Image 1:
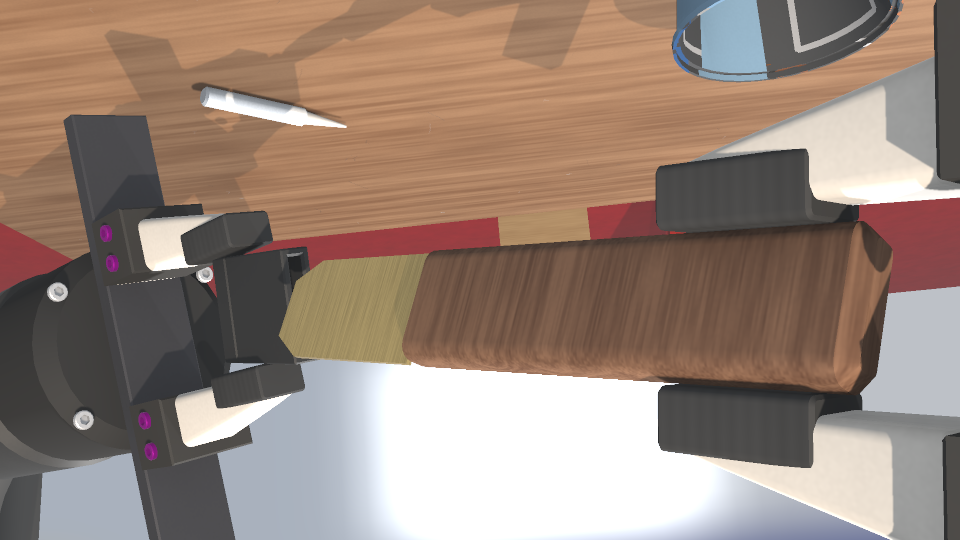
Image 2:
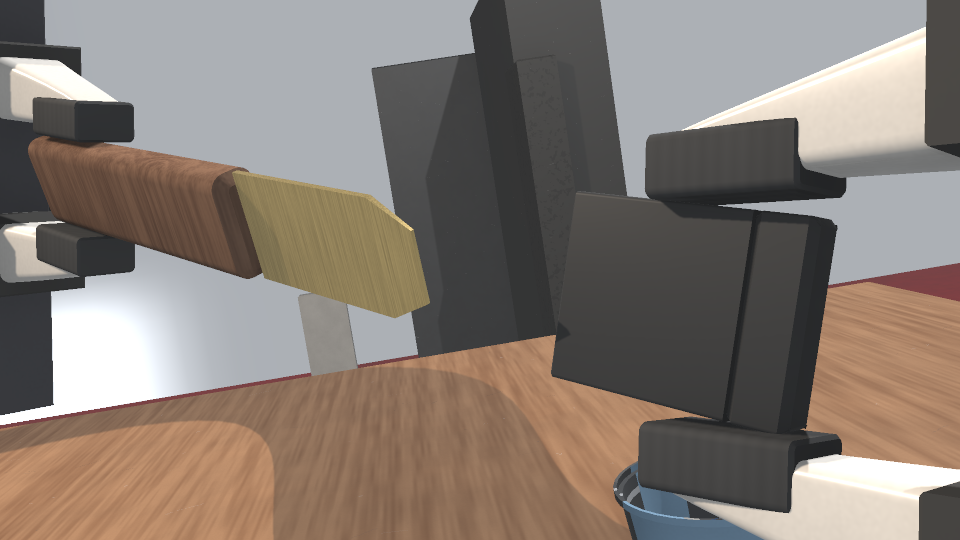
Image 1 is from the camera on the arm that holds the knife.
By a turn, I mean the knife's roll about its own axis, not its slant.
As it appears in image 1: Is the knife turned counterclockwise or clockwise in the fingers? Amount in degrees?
Clockwise, 20 degrees
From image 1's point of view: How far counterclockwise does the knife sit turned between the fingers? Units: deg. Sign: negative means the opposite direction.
-20
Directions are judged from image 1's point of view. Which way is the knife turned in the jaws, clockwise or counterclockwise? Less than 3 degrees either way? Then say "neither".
Clockwise
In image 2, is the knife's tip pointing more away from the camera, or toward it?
Toward
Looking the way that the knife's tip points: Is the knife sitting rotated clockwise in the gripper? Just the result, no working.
Yes
